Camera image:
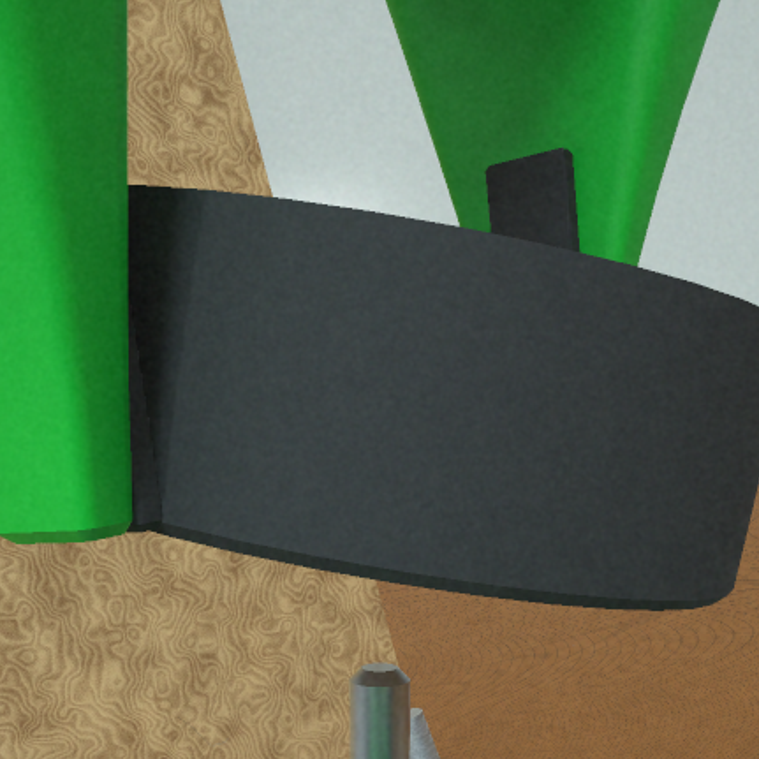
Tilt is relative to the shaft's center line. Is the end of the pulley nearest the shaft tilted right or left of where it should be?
left
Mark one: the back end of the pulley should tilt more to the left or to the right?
left
